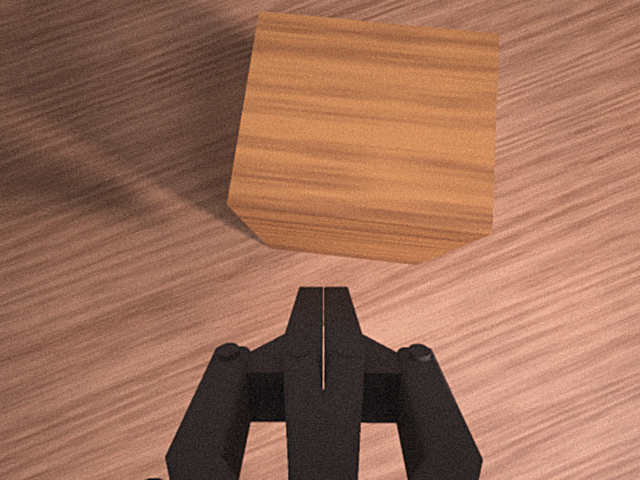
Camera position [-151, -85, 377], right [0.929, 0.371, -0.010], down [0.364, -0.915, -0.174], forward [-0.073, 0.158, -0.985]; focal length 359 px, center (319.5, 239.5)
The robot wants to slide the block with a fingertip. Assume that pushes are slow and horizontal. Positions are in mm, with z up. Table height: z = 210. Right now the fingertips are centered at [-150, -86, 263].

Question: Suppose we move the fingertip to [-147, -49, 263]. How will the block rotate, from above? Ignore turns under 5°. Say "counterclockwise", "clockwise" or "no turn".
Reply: counterclockwise
